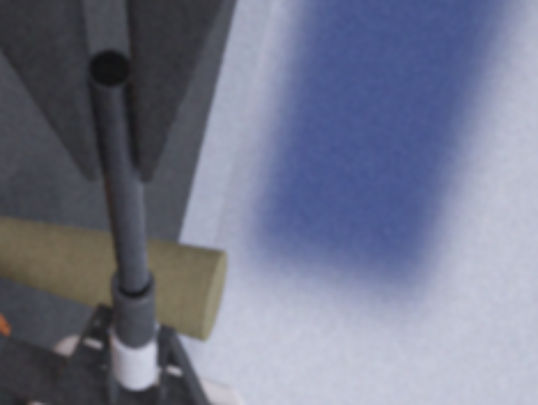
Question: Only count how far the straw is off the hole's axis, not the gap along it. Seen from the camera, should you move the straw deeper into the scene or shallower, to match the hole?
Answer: Deeper

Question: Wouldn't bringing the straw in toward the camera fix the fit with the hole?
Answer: No

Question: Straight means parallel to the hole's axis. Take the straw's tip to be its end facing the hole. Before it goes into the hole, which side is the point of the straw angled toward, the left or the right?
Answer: It's angled toward the right.
